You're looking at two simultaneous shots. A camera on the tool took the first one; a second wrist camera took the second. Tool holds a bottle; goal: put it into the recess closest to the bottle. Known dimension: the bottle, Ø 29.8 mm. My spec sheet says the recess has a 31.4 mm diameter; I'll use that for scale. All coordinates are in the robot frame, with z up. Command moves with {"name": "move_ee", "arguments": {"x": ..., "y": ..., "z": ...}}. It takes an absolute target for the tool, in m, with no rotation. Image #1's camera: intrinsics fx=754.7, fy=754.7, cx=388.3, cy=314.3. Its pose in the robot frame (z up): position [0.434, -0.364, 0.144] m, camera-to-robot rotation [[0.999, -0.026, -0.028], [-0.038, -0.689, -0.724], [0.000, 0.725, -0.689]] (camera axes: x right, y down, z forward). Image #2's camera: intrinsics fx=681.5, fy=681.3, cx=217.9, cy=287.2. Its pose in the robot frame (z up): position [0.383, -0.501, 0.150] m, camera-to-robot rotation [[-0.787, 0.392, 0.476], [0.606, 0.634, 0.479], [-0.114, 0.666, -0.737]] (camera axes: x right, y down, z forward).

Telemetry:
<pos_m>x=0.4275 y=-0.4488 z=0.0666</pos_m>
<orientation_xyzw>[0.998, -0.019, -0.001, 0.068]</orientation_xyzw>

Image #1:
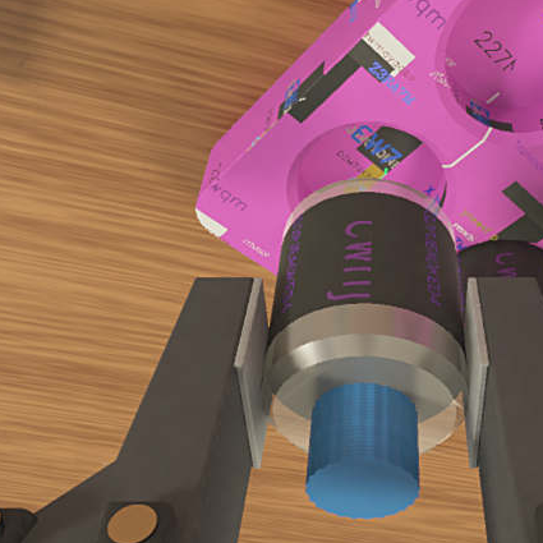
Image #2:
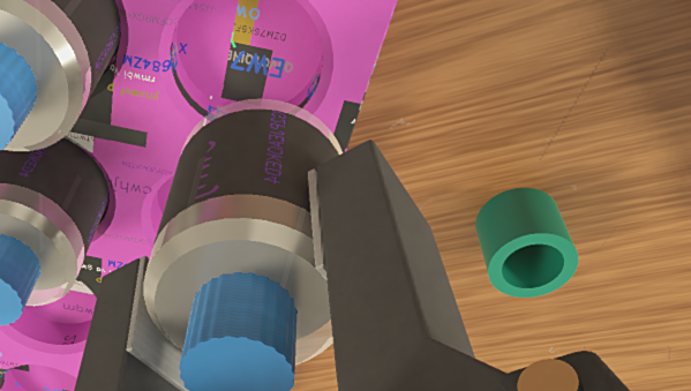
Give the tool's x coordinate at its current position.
0.4275 m
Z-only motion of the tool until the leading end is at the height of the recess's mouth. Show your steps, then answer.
Now at x=0.4275 y=-0.4488 z=0.0666
Move by x=0.0000 y=0.0000 z=-0.0255
x: 0.4275 + 0.0000 = 0.4275
y: -0.4488 + 0.0000 = -0.4488
z: 0.0666 - 0.0255 = 0.0411
Final answer: {"name": "move_ee", "arguments": {"x": 0.4275, "y": -0.4488, "z": 0.0411}}
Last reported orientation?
[0.998, -0.019, -0.001, 0.068]
